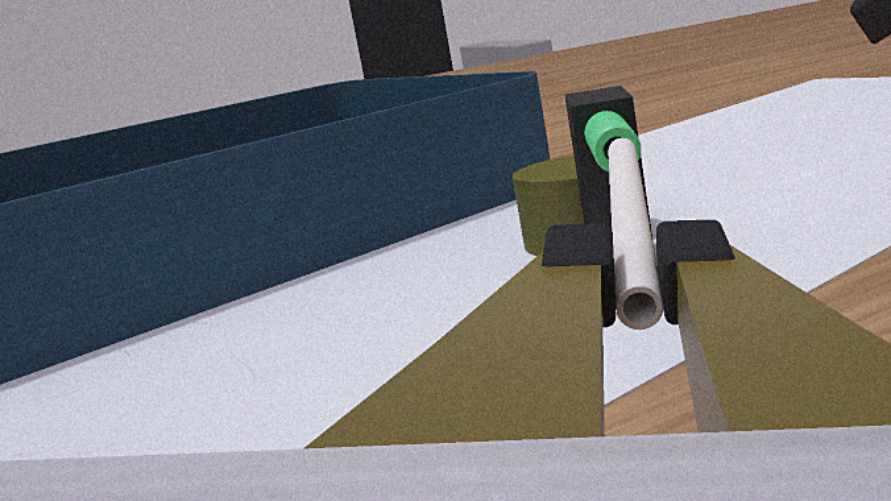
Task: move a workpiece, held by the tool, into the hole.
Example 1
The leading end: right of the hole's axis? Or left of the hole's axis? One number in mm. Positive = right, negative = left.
-0.2
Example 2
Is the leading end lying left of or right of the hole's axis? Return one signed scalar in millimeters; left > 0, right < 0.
0.2
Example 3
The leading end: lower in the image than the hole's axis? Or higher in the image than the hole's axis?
higher
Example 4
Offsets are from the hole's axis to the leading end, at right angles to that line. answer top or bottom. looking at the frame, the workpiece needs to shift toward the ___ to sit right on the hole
bottom
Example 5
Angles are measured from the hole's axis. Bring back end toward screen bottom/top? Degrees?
Toward screen top, 1.9°
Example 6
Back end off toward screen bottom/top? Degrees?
Toward screen bottom, 1.9°
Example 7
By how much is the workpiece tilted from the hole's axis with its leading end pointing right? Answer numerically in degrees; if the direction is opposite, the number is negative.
5.1
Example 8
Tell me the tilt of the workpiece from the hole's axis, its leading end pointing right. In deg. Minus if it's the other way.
5.1
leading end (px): (622, 151)
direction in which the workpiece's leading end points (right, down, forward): [-0.03, -0.24, 0.97]
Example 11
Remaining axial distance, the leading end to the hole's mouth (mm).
Unclear from nearly end-on: roughly 0 to 17 mm. A side view would settle it.
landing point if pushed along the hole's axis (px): (616, 143)
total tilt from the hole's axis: 5.4°
